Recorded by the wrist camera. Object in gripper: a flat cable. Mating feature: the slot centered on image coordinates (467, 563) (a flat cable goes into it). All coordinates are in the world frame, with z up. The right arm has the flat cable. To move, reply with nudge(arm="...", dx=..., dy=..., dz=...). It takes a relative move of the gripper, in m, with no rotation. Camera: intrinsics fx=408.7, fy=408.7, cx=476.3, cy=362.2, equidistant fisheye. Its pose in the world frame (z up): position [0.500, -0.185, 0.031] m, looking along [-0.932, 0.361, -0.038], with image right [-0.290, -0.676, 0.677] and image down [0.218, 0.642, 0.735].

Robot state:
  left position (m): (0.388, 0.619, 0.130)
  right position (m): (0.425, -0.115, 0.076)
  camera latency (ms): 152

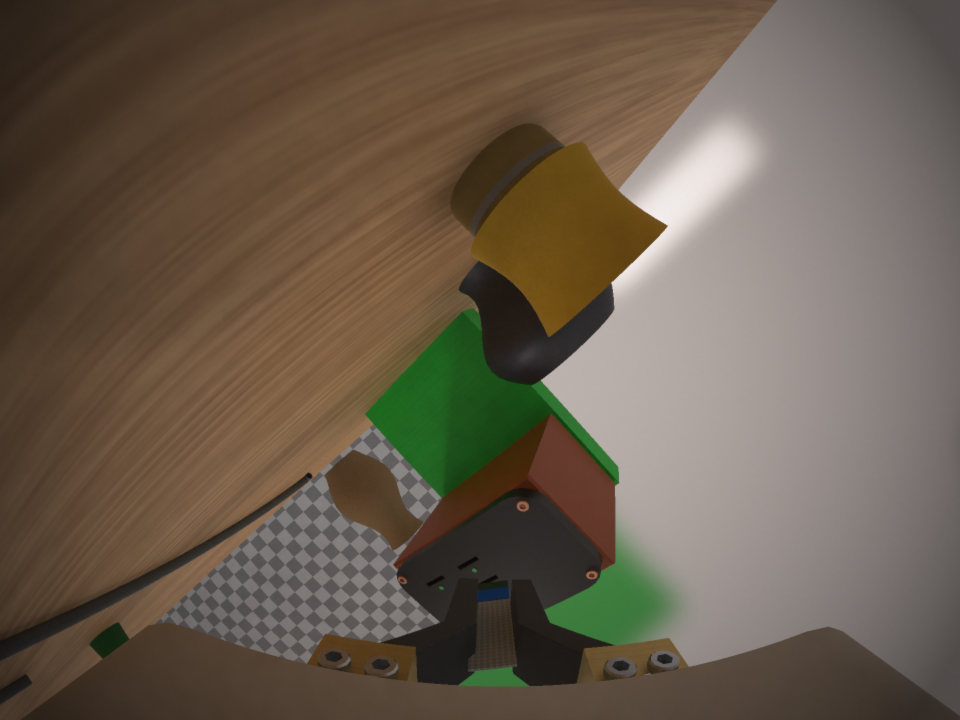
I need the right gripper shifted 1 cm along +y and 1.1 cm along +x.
nudge(arm="right", dx=0.011, dy=0.010, dz=0.000)
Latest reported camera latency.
152 ms
